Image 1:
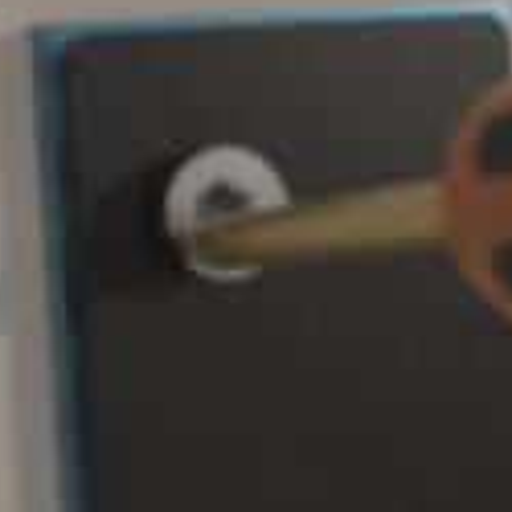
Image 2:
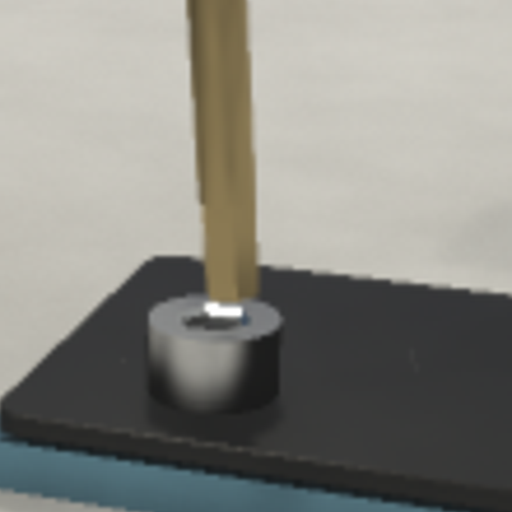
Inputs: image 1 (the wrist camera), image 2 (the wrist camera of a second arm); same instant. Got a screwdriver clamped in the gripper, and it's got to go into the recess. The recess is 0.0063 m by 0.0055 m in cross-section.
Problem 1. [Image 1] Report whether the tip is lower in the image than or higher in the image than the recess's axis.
Lower

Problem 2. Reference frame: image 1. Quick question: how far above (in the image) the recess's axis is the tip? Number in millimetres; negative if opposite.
-3

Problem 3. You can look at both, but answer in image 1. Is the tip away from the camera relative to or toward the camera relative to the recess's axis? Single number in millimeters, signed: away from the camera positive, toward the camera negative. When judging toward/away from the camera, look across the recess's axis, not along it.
-3

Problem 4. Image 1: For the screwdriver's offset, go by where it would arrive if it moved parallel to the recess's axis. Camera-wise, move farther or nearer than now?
Farther

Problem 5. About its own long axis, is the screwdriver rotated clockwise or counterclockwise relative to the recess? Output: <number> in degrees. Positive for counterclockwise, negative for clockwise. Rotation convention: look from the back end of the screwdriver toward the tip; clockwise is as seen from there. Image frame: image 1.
-4
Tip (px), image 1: (214, 243)
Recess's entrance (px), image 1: (227, 213)
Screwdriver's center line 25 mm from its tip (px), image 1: (307, 231)
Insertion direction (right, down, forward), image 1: [-0.32, 0.02, 0.95]
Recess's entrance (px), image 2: (214, 317)
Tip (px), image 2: (232, 294)
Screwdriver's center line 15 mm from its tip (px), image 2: (224, 148)
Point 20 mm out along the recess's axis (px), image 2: (219, 125)
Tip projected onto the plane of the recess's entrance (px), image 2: (231, 332)
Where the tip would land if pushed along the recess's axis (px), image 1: (199, 243)

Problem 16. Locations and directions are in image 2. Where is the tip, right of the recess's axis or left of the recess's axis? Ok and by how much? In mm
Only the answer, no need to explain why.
2 mm right
